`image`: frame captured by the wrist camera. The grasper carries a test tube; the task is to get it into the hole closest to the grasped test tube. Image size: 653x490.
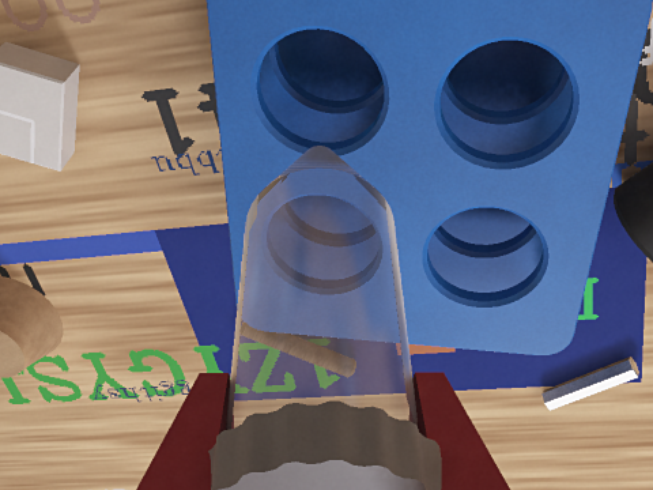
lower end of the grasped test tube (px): [319, 160]
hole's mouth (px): [319, 94]
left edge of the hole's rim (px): [257, 73]
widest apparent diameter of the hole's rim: 131 px
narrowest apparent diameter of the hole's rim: 118 px
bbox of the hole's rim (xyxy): [255, 31, 383, 152]
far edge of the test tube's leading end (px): [315, 174]
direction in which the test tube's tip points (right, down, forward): [-0.03, -0.68, 0.73]
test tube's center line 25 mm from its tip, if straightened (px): [299, 230]
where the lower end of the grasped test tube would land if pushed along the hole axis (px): [336, 102]
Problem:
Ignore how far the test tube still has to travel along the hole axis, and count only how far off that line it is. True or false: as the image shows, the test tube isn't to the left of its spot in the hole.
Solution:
True
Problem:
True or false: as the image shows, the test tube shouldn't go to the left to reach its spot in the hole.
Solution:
False
